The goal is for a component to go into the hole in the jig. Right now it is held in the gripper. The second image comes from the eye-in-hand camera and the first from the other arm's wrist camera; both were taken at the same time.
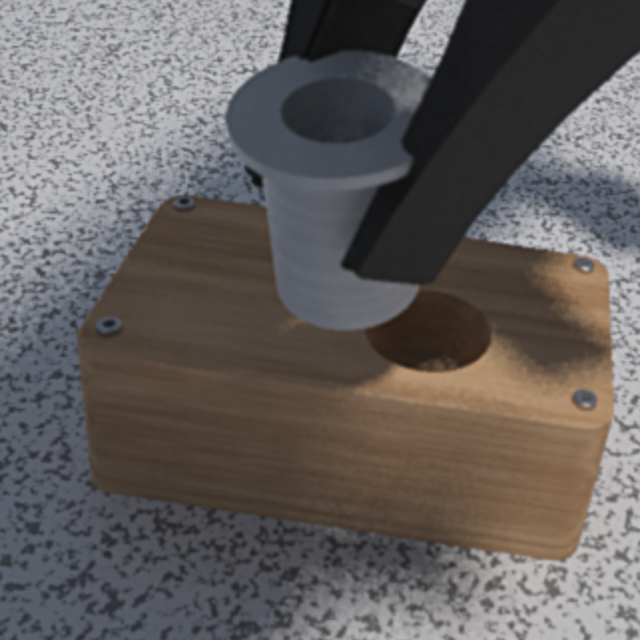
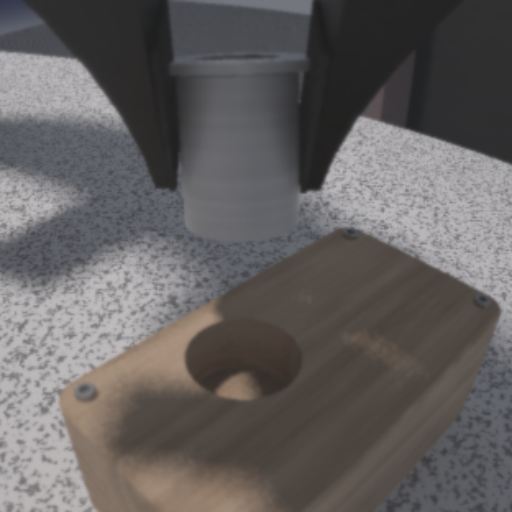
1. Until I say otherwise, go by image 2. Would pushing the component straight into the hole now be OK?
Not yet. Swing the component's top 2.8 degrees right and 9.0 degrees to the near side, pivoting on its lower end. Shift the component 1 mm right and 19 mm to the near side. Then guide it straight in.

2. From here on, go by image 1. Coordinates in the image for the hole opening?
x=428, y=329

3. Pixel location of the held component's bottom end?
x=349, y=277

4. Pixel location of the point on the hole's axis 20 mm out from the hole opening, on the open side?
x=439, y=240

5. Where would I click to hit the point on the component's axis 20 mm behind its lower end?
x=343, y=182

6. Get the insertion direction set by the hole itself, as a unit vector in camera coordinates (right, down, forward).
[-0.13, 0.84, 0.53]

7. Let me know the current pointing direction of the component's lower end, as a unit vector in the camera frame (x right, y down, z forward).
[-0.04, 0.76, 0.65]

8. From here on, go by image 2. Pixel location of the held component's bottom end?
x=242, y=220

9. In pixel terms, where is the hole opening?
x=243, y=356

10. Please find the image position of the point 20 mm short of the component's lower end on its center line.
x=238, y=125

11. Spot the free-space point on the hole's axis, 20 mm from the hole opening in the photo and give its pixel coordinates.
x=245, y=273

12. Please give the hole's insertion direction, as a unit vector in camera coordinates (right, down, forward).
[0.00, 0.75, 0.66]

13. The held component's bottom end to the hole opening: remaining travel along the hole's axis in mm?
20 mm

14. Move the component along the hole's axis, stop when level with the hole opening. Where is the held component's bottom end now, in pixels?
x=240, y=297

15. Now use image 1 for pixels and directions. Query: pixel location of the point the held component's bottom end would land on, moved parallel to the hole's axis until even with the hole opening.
x=342, y=368

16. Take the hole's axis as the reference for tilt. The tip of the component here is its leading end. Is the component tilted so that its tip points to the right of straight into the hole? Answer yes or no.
yes

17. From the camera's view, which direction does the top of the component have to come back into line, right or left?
Right
